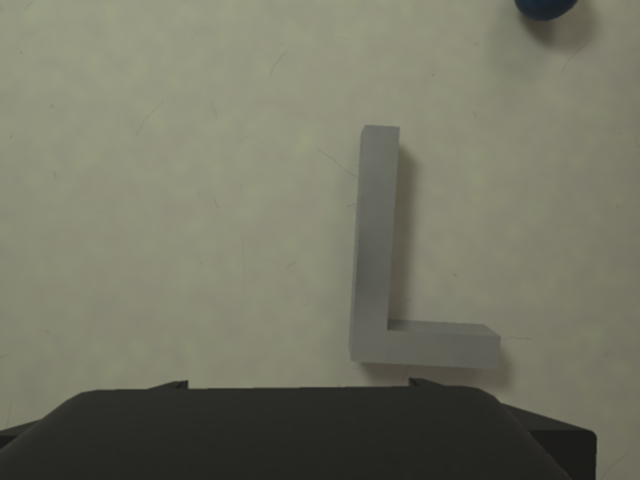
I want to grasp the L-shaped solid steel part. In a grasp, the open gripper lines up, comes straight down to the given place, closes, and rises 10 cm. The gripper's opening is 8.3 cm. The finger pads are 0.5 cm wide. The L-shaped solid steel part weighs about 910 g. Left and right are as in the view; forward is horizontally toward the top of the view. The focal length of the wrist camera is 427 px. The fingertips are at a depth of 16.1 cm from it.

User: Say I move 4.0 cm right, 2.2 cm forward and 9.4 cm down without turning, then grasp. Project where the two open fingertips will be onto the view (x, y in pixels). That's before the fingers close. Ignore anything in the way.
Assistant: (304, 284) and (444, 282)

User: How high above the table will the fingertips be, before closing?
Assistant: 2.9 cm

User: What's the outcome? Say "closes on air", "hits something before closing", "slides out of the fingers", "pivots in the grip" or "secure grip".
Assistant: closes on air

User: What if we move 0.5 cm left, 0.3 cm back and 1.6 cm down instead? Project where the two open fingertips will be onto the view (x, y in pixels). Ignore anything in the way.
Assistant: (189, 377) and (388, 375)

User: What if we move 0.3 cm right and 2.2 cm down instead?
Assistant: (211, 364) and (404, 361)

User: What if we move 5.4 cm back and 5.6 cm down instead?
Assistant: (224, 441) and (385, 439)
